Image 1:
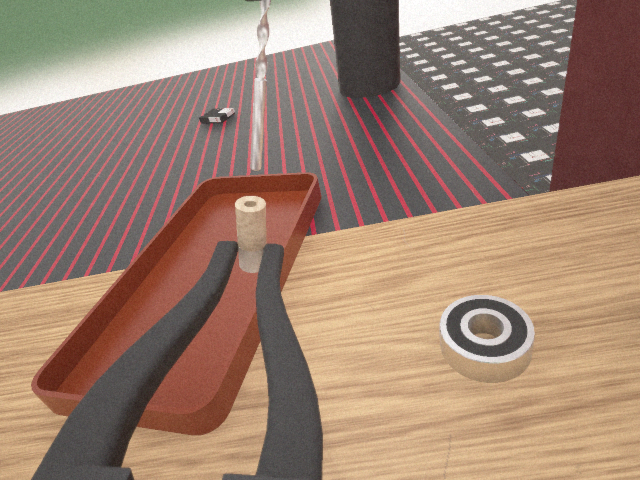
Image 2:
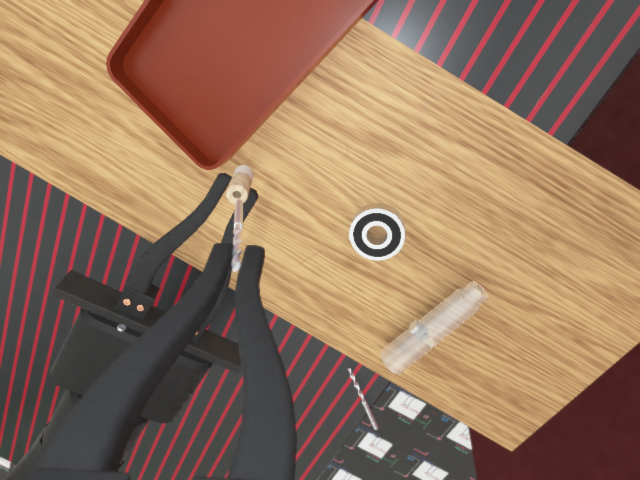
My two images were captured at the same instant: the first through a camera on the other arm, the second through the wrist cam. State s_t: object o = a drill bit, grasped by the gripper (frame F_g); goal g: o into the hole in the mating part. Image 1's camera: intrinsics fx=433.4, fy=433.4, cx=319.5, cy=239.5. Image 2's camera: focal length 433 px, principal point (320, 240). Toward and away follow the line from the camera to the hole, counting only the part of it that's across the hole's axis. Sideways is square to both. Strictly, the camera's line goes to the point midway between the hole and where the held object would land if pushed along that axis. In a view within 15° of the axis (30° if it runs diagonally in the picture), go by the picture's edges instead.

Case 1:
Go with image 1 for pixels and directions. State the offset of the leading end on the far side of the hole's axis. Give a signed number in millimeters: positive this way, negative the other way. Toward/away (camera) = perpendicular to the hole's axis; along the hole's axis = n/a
2

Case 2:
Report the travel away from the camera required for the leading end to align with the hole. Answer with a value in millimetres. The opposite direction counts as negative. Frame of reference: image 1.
-2

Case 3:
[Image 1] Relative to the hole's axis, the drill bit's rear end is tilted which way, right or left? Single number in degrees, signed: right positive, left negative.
5

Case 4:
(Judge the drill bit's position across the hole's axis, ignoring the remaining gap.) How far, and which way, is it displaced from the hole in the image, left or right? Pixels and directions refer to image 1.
2 mm right

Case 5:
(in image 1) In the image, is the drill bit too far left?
No

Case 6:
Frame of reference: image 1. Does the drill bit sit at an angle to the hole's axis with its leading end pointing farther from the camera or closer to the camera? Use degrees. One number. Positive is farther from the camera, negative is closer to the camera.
-8

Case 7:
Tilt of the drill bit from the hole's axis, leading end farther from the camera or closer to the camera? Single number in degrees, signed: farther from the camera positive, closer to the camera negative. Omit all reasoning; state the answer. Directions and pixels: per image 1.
-8
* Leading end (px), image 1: (255, 169)
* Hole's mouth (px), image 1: (250, 203)
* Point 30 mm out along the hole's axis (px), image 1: (246, 119)
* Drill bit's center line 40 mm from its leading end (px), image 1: (262, 36)
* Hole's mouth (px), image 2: (236, 194)
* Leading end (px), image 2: (239, 202)
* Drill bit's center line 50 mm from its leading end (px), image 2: (237, 250)
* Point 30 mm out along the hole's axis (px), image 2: (227, 224)
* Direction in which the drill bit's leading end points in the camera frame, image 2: [-0.15, -0.42, 0.89]
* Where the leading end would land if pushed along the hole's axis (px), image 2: (242, 192)
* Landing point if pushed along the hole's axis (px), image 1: (256, 199)
